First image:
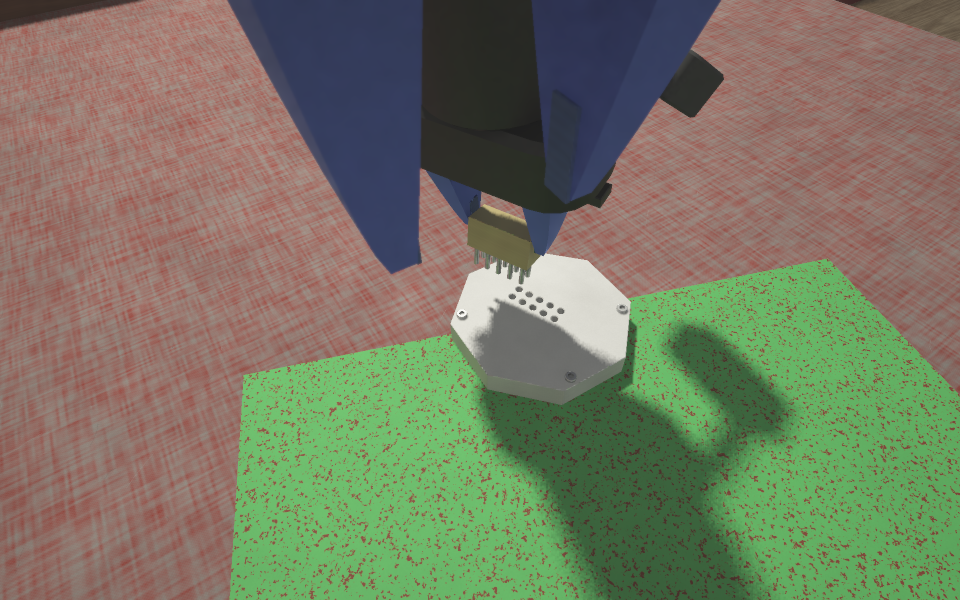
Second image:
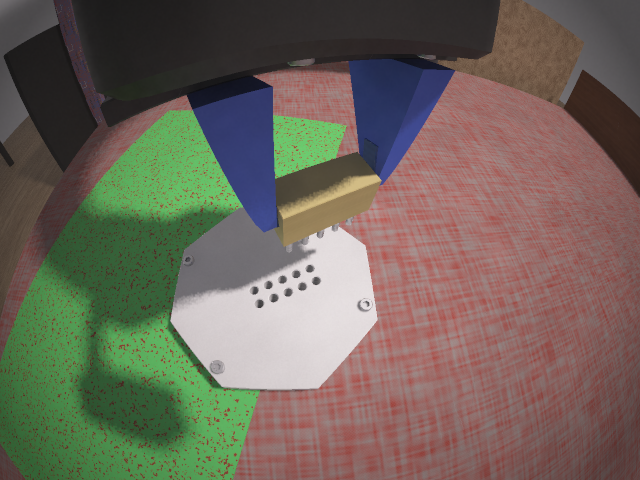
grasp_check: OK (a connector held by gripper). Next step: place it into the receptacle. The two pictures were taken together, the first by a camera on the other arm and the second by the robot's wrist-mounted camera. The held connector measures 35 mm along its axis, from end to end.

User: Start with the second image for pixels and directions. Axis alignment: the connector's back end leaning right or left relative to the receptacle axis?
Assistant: Right

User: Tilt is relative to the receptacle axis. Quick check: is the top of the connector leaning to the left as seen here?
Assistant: No.

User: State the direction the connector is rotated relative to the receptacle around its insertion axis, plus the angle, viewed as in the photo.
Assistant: counterclockwise, 4°

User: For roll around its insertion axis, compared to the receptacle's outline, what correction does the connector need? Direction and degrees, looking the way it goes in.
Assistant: Clockwise 4°

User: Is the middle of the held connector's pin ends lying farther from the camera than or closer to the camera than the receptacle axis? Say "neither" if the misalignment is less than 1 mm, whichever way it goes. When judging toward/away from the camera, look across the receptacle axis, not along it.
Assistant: Farther

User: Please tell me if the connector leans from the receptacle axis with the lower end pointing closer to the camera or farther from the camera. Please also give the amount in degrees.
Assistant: 7 degrees farther
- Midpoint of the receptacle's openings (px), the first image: (536, 303)
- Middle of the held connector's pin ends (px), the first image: (501, 269)
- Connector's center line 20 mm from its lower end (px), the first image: (504, 243)
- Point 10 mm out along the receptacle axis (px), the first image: (537, 293)
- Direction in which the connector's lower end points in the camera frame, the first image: [-0.05, 0.74, 0.67]
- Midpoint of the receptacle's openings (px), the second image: (284, 285)
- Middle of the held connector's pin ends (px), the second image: (315, 228)
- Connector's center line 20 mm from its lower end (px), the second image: (320, 204)
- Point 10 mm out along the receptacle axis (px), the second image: (283, 277)
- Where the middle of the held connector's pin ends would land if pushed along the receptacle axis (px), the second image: (314, 257)
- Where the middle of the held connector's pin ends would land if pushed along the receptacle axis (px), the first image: (501, 297)

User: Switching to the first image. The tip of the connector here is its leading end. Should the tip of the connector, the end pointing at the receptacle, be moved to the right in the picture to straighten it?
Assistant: Yes

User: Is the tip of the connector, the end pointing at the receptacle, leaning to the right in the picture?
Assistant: No
